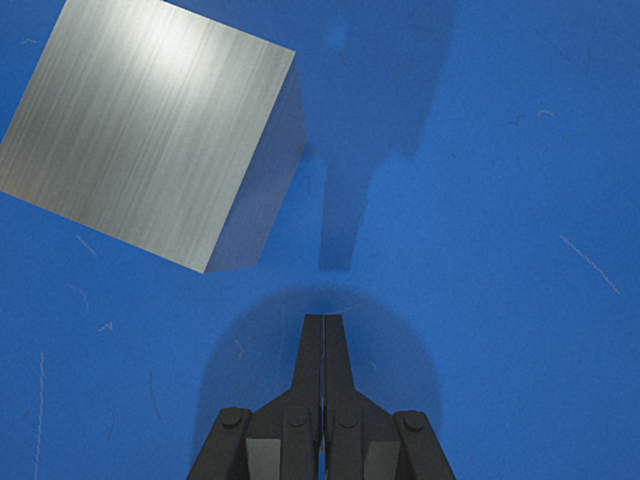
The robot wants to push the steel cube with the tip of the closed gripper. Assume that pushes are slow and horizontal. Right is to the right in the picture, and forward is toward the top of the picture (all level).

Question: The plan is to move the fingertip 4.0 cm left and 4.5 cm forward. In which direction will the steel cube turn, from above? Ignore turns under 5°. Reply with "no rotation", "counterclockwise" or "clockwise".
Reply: clockwise
